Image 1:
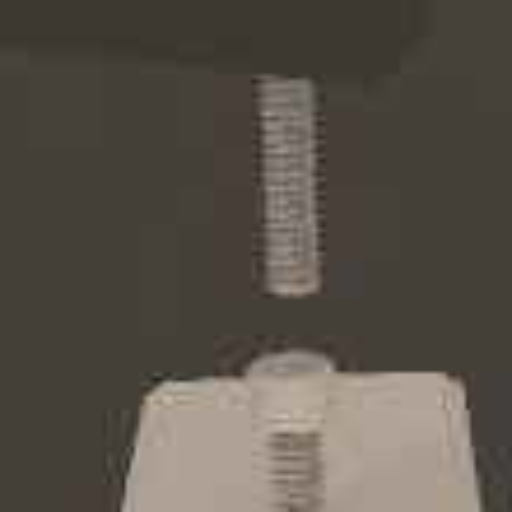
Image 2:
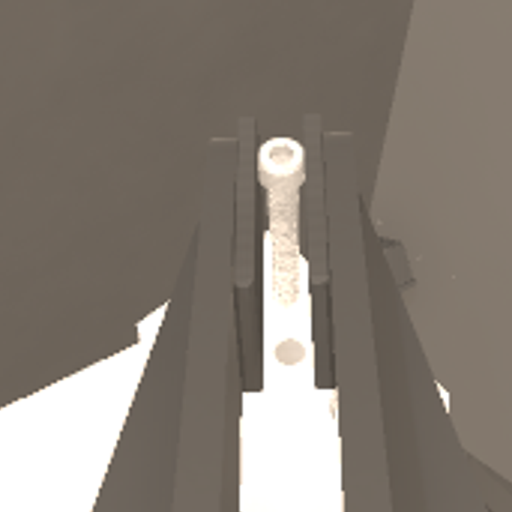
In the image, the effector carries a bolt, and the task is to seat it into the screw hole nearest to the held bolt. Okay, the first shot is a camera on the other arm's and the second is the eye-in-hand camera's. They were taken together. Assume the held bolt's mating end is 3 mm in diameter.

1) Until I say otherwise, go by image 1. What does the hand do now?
It's lined up and straight, so slide it straight in.
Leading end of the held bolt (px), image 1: x=293, y=287
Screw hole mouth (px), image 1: x=301, y=459
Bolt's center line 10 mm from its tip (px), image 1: x=288, y=112
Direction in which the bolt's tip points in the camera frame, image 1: [0.03, 0.91, 0.42]
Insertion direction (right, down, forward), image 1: [0.05, 0.91, 0.41]
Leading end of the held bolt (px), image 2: x=286, y=297
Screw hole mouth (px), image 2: x=289, y=350
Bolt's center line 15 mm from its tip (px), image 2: x=283, y=211
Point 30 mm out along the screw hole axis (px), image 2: x=276, y=182
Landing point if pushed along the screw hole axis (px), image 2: x=290, y=350
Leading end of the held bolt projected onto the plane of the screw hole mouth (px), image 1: x=301, y=459
